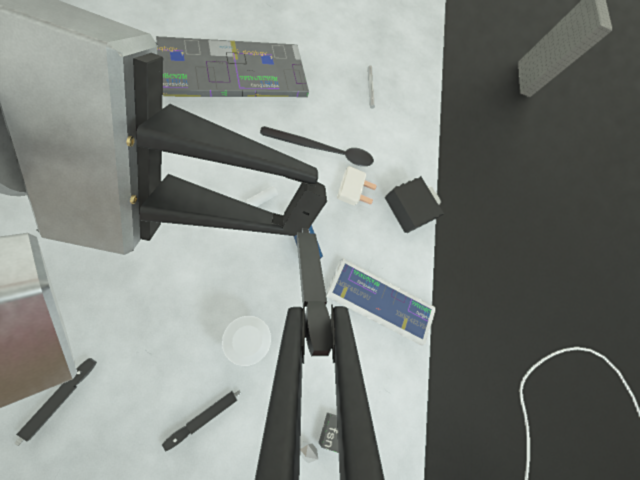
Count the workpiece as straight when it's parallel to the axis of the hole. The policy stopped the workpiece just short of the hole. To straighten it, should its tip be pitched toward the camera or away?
Its tip should be pitched away from the camera.

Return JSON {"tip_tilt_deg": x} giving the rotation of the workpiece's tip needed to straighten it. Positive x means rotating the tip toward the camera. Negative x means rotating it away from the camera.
{"tip_tilt_deg": -2.5}

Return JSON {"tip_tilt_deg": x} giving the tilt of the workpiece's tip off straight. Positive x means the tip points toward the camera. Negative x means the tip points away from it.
{"tip_tilt_deg": 2.5}

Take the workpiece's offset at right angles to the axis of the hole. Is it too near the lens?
No

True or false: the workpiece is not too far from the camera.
False

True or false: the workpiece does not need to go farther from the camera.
True

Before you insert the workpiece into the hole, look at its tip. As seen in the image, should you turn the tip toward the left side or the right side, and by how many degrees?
The right side, 3.9 degrees

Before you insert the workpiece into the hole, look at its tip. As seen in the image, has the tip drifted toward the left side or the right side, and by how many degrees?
The left side, 3.9 degrees
